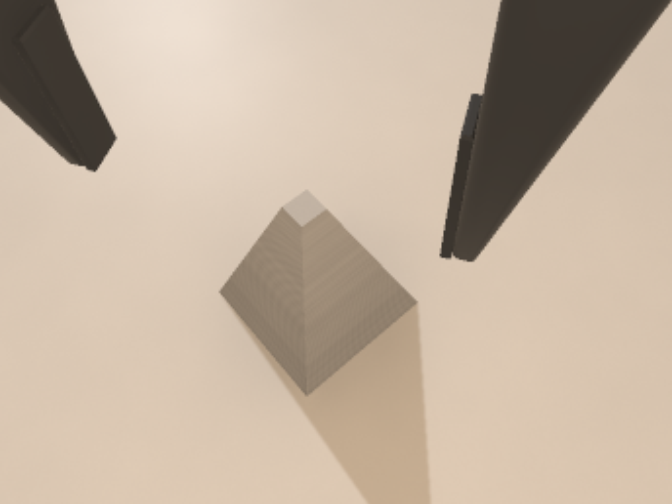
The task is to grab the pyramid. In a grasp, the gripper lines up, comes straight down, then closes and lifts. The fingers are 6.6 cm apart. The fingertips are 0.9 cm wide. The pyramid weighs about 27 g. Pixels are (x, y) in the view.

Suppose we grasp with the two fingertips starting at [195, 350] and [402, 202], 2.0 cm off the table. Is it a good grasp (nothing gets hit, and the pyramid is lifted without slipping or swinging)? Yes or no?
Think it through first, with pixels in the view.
Way in: clear.
The fingers overlap it by 2.7 cm from their tips.
Width at the pads: 2.5 cm
Once gripped, the pads press on it about 20° from head-on.
Weight: about 27 g
Center of mass: [314, 274], 0.1 cm horizontally from the middle of where it's gripped
The pads can hold that.
Answer: Yes
